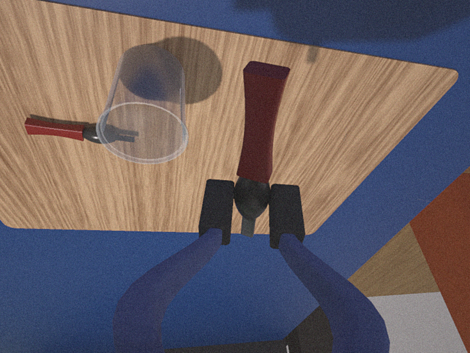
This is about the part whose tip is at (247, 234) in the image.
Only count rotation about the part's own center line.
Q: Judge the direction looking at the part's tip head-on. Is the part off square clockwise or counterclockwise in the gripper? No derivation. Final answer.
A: Counterclockwise
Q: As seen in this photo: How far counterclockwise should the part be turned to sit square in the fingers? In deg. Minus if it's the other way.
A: 16
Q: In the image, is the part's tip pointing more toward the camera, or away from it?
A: Away
